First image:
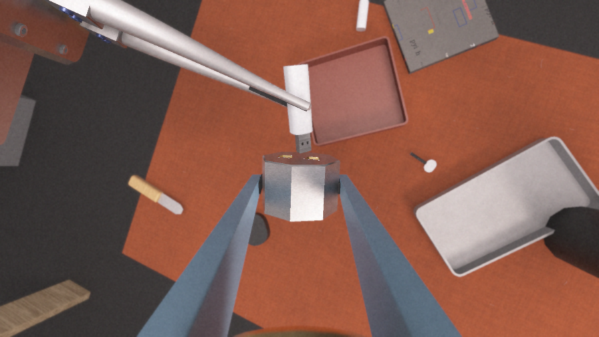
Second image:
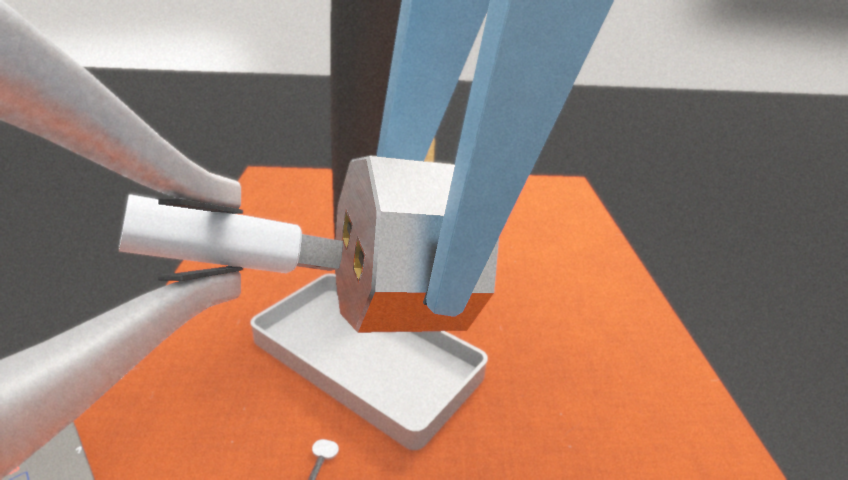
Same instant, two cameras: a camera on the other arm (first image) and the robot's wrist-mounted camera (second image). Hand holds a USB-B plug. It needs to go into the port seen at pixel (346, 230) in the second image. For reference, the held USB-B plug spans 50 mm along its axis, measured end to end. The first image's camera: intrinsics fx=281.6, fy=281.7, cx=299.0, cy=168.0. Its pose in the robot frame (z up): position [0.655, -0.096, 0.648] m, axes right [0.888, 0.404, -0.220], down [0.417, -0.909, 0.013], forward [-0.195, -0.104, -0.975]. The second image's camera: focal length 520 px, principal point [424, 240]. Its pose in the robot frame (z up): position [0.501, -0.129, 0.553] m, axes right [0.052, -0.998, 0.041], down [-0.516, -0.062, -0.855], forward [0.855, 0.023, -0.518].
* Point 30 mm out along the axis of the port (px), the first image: [315, 107]

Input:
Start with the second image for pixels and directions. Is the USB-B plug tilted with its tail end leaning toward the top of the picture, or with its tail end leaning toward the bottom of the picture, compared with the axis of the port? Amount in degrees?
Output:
Up, 6.8°

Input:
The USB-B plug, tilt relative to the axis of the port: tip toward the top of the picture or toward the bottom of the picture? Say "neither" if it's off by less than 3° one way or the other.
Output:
Down
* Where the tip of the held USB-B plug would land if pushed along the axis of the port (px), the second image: [349, 257]
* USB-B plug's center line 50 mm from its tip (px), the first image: [295, 66]
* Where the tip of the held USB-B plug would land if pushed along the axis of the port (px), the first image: [302, 156]
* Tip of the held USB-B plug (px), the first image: [302, 150]

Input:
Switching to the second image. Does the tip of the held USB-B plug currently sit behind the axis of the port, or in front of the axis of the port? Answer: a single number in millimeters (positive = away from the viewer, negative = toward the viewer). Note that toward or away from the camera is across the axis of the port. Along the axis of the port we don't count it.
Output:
-4

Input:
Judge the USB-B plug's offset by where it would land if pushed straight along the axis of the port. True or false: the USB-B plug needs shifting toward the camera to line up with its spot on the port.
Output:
False
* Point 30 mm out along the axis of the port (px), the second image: [232, 224]
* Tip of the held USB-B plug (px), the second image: [336, 256]
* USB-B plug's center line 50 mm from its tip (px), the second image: [125, 223]

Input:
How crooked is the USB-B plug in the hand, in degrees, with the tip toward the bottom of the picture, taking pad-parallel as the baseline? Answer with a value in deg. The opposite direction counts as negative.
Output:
9.3

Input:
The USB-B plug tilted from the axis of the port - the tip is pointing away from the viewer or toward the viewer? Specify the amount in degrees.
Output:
Away, 9.2°
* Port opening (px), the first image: [312, 158]

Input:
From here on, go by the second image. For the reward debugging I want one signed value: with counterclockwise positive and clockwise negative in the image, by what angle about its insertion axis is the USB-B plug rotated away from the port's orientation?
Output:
38.8°

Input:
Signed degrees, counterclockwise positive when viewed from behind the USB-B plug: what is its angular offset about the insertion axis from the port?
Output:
+38.8
